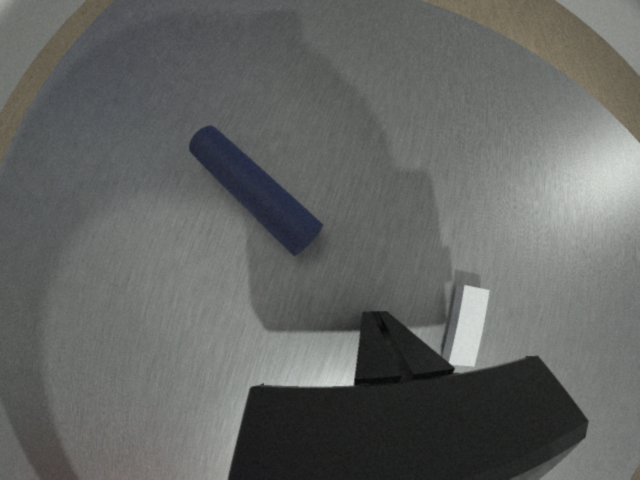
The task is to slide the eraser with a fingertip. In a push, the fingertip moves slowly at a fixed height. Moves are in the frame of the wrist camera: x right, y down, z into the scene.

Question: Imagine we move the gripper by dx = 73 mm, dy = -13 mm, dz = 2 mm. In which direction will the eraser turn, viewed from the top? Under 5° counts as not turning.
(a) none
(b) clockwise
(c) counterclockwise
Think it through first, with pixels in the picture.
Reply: The push goes from [373, 317] to [477, 290].
In the picture, it goes mostly right.
The center of mass is at [466, 326].
The push's line passes above the center of mass.
Pushing right, above the center of mass, turns it clockwise.
Answer: b

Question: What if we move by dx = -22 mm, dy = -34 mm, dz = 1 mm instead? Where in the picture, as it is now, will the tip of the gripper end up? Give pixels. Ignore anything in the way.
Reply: [337, 261]
